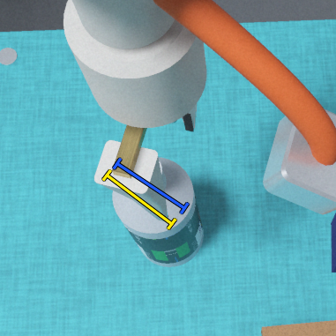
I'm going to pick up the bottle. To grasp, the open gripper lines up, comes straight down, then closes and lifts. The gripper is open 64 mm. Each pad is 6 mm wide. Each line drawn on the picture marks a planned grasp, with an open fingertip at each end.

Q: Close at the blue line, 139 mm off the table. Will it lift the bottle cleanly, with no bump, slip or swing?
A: Yes
